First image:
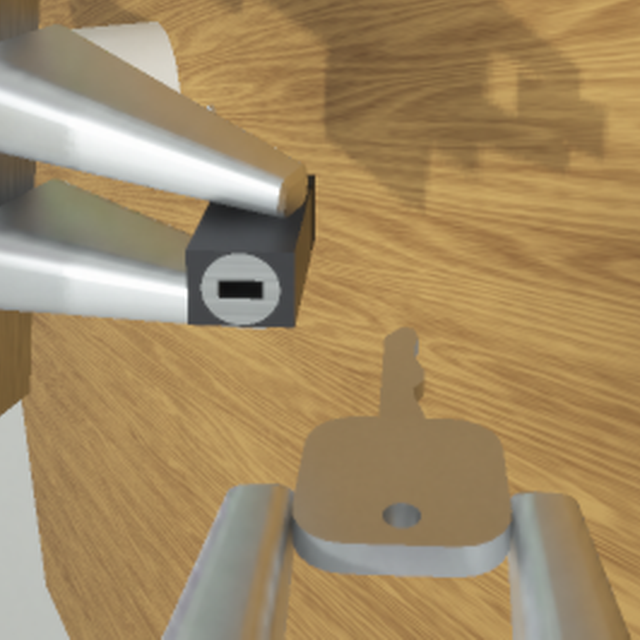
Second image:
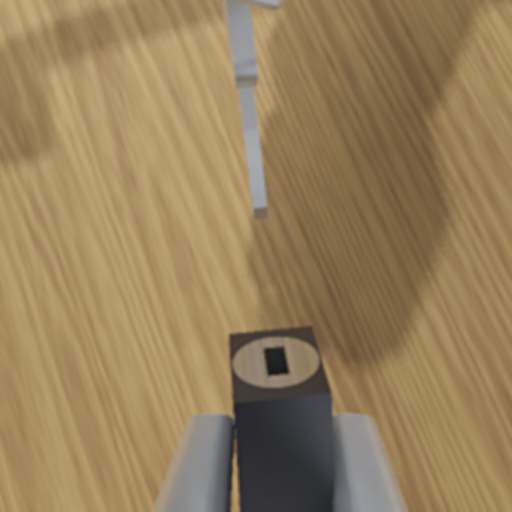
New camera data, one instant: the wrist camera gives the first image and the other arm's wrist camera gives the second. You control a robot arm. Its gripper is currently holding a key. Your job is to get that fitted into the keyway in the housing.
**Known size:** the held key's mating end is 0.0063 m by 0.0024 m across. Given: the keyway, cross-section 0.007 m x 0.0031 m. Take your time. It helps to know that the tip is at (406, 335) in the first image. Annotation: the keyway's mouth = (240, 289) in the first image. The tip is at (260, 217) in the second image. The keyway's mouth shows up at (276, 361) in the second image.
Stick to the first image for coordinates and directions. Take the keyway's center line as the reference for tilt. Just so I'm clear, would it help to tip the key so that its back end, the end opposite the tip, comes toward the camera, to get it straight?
No

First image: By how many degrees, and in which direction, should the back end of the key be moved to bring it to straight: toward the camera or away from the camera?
3.7°, away from the camera

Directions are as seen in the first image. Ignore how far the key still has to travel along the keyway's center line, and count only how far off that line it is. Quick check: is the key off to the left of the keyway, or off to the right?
It's off to the right.

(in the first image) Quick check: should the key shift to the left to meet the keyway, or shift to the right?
It should shift to the left.
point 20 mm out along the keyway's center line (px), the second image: (270, 229)
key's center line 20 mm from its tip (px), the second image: (247, 106)
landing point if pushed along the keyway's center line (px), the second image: (263, 277)
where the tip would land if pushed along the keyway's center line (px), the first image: (407, 296)

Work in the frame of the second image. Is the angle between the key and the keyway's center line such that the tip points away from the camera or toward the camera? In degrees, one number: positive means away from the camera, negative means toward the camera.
0.4

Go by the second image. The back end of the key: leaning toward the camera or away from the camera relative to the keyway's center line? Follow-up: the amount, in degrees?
toward, 0.4 degrees
